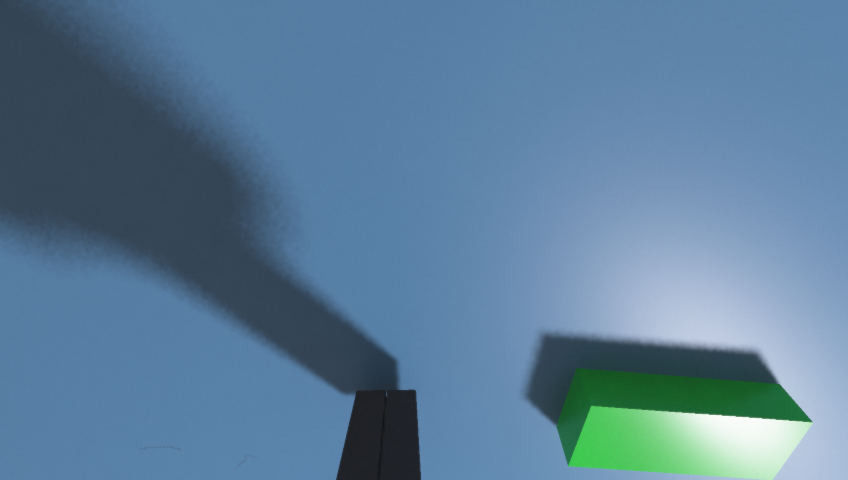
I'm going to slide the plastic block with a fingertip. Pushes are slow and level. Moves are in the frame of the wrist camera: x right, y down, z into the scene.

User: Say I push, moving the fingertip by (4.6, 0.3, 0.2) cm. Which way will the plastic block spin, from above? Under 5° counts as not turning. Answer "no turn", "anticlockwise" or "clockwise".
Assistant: no turn

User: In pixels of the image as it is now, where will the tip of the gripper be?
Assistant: (583, 416)

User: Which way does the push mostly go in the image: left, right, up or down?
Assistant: right

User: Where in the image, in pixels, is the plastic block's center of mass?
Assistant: (675, 424)

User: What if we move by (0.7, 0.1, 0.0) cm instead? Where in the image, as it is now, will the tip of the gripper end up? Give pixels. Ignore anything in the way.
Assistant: (418, 409)
